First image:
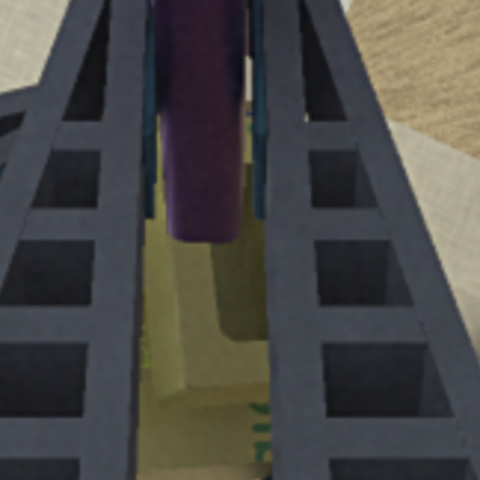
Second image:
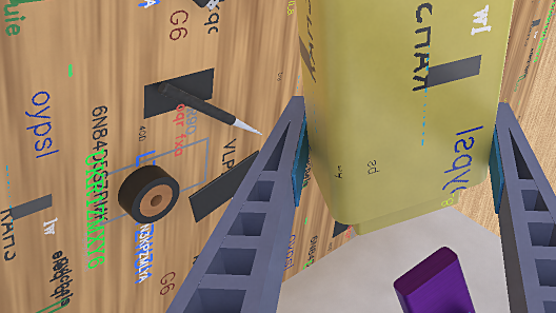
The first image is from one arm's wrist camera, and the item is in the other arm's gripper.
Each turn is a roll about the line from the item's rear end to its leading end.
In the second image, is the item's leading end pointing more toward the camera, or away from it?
Away
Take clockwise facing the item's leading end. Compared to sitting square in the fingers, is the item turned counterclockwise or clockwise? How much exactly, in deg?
25 deg clockwise
